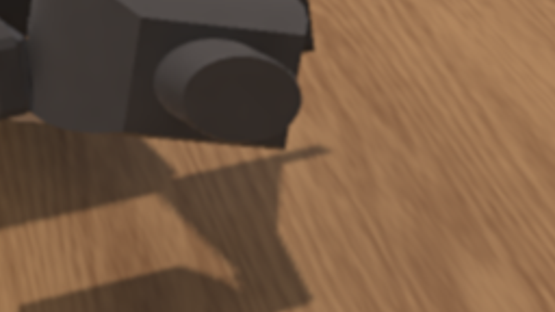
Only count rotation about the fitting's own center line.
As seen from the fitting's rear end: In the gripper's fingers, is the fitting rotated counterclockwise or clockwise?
counterclockwise

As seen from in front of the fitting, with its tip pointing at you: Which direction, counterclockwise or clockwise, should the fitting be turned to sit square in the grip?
counterclockwise

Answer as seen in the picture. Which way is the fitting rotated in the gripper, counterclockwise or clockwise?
clockwise

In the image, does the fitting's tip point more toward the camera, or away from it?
toward
